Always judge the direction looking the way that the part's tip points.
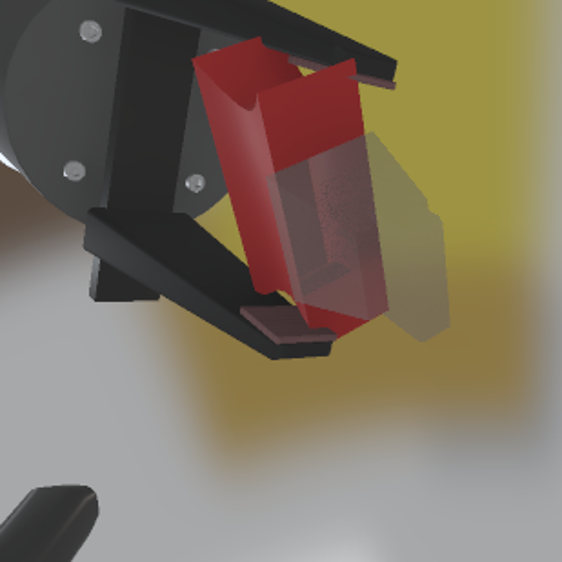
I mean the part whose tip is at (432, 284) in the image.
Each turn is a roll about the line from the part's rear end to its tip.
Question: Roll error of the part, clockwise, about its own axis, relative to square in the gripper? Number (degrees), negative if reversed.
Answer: 28
